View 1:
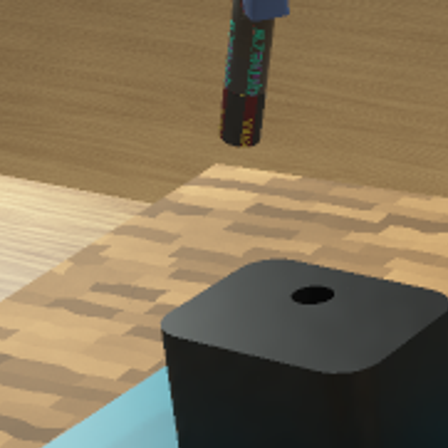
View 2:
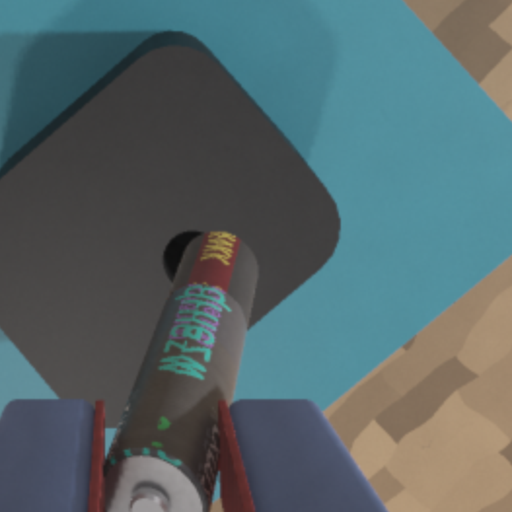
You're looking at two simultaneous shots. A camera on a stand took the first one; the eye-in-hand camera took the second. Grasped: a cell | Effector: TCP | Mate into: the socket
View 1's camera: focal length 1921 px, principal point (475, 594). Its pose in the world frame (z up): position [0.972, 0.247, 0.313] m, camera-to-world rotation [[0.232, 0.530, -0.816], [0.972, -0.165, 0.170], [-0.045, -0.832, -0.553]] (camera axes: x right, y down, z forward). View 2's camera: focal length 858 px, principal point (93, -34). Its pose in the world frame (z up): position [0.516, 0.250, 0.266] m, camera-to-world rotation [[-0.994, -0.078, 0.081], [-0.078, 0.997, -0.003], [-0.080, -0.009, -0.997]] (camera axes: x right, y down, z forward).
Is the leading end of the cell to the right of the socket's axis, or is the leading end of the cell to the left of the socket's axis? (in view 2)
Right
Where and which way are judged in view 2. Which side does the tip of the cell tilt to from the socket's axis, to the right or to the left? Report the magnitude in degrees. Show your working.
Tip at (220, 265)
30 mm back along its center line: (180, 404)
If it were straight, that would be at (239, 362)
The difference has a component of 65.2 px to the left
At about 9.48 px/mm, that's 65.2 / 9.48 = 6.9 mm
Its back end leans asin(6.9 / 30) = 13° that way, so its tip points to the right
Answer: Right, 13°
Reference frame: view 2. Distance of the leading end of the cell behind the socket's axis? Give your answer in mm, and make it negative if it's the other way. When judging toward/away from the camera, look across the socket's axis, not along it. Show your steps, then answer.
View 2: tip at (220, 265), socket at (192, 260)
View 1: tip at (239, 137), socket at (312, 295)
Let g be the gap along the axis, d the offset away from view 2's camera, and s the offset to the right in view 2
s ≈ 4.3 mm
In view 2 it looks 0.9 mm out along the axis: 0.32 g + 0.95 d - 0.04 s = 0.9
In view 1 it looks 40.4 mm out along the axis: 0.91 g + 0.14 d + 0.39 s = 40.4
Solving: g = 44.7 mm, d = -13.9 mm
Answer: -13.9
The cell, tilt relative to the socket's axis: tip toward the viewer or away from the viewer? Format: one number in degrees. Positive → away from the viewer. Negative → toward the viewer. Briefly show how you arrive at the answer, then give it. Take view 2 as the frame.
Tip at (220, 265)
30 mm back along its center line: (180, 404)
If it were straight, that would be at (239, 362)
The difference has a component of 40.0 px away from the viewer
At about 9.54 px/mm, that's 40.0 / 9.54 = 4.2 mm
Its back end leans asin(4.2 / 30) = 8° that way, so its tip points toward the viewer
Answer: -8
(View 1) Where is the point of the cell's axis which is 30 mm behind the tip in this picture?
(252, 27)
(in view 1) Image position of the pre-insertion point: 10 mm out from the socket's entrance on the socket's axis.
(309, 260)
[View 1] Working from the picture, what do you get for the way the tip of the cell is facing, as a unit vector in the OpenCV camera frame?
[-0.18, 0.73, 0.66]
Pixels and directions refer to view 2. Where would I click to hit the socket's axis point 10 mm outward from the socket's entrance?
(194, 279)
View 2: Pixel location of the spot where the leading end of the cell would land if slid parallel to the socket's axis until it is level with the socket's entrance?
(204, 186)
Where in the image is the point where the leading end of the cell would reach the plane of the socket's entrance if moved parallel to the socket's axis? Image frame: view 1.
(258, 301)
